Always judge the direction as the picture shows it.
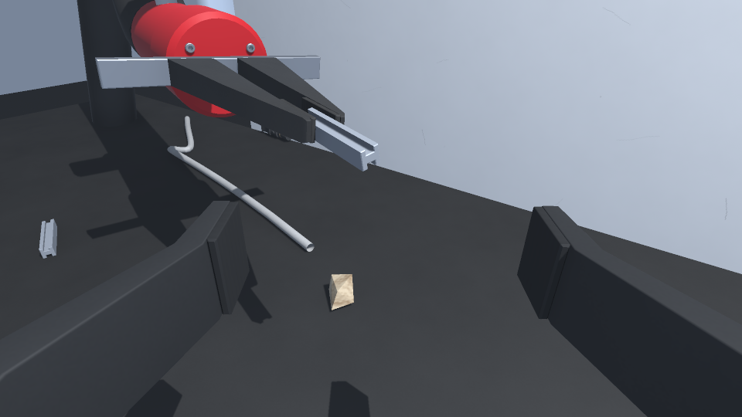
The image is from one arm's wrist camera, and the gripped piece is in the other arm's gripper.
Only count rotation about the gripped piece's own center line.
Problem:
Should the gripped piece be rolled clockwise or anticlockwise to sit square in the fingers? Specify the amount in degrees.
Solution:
clockwise, 15°
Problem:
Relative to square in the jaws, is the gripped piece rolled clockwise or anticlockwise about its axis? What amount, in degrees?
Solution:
anticlockwise, 15°
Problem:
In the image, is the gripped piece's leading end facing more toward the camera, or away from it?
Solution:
toward
